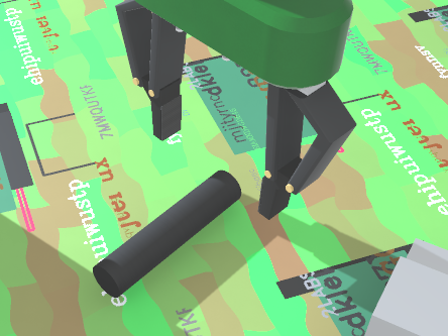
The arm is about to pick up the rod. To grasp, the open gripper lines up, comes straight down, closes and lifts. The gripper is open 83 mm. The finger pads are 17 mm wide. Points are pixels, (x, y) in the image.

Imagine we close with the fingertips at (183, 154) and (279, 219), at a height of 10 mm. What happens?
It's held firmly, and lifts cleanly.
